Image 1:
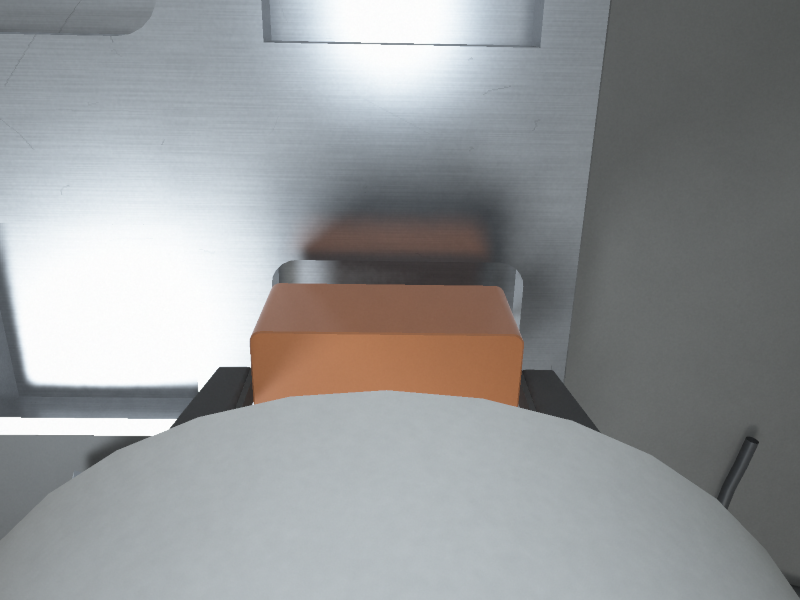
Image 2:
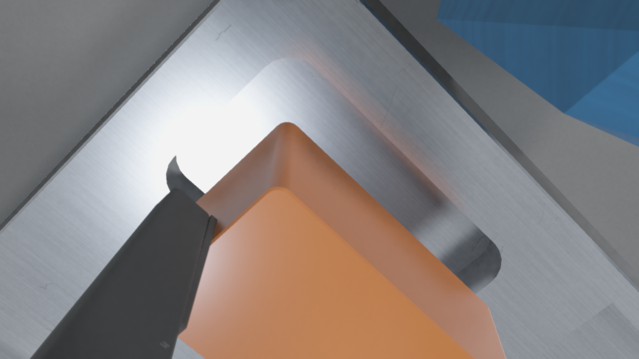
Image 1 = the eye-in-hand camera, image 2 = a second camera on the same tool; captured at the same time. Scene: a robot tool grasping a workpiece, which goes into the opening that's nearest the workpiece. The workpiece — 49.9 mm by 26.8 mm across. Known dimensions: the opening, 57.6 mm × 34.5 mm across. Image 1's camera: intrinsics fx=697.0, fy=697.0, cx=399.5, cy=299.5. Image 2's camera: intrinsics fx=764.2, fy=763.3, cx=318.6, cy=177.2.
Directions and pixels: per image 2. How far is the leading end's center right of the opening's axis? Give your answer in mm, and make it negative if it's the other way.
-0.2
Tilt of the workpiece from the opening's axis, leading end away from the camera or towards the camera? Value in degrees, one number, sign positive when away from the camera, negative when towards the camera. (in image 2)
0
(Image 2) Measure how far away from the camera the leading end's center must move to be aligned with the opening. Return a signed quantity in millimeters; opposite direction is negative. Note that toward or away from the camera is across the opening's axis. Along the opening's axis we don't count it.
-3.3
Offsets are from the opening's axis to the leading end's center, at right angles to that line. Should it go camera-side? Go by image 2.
Yes.
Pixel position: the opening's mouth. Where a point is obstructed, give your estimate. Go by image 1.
[397, 330]
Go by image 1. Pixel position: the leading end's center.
[387, 340]
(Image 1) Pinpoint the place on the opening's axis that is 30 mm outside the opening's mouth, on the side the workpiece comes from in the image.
[398, 395]
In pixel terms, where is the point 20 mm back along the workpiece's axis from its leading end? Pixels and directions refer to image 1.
[386, 386]
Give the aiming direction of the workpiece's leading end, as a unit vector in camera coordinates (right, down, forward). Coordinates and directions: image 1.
[-0.01, -0.38, 0.92]
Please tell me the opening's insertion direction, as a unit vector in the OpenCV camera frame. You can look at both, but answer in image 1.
[-0.01, -0.38, 0.92]
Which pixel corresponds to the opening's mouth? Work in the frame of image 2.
[337, 222]
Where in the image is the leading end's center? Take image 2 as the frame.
[337, 268]
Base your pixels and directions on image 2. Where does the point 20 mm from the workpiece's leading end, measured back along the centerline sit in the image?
[339, 340]
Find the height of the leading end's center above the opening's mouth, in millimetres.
10.6 mm
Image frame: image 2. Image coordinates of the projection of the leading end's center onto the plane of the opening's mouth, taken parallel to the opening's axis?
[336, 238]
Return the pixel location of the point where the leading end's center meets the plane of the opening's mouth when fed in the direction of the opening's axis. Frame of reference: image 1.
[387, 321]
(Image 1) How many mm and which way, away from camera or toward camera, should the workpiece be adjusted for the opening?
2.5 mm away from the camera.
